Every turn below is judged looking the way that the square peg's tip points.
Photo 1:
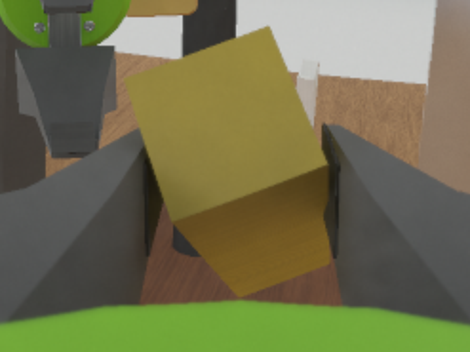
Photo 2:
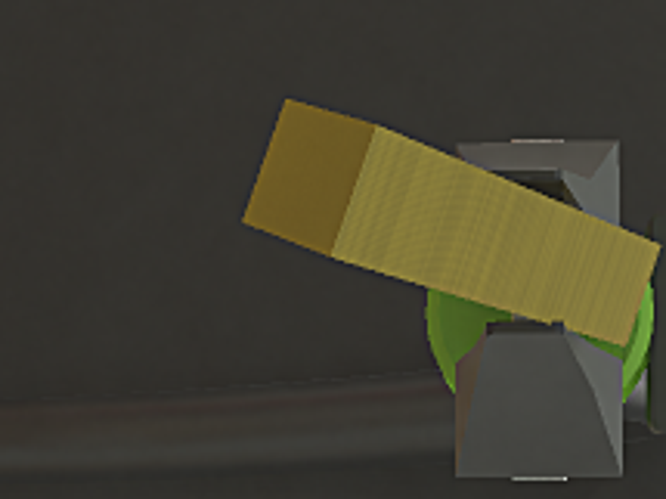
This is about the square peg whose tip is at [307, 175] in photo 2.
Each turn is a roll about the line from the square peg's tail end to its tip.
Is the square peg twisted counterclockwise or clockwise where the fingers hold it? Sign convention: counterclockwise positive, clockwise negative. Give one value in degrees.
20
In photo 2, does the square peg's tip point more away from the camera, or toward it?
toward
